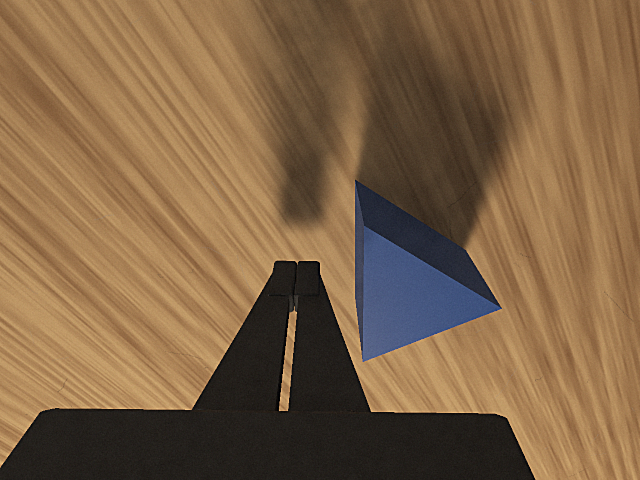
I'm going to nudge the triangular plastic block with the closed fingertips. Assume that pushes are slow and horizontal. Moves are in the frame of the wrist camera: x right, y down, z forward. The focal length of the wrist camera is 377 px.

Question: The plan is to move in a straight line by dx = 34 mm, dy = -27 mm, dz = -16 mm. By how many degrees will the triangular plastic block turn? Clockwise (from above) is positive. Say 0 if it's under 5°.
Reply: 36
